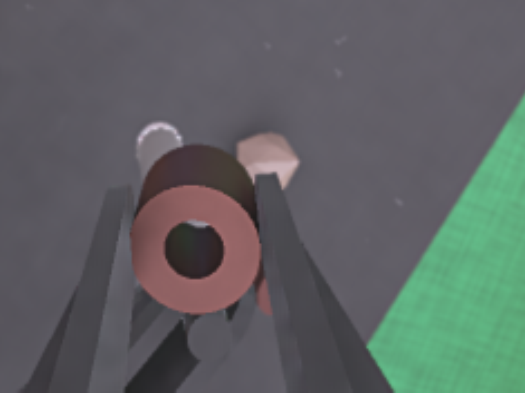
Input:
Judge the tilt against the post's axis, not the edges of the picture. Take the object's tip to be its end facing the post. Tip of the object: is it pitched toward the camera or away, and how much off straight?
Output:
Toward, 5°
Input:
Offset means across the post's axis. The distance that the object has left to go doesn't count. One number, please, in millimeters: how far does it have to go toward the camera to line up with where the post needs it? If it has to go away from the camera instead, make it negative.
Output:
-29.8 mm
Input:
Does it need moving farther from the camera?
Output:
Yes.
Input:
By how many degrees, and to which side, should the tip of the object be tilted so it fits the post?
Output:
14° to the left
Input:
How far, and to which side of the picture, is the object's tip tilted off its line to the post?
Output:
14° to the right
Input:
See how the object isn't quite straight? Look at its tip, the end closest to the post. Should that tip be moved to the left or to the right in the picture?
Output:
Left
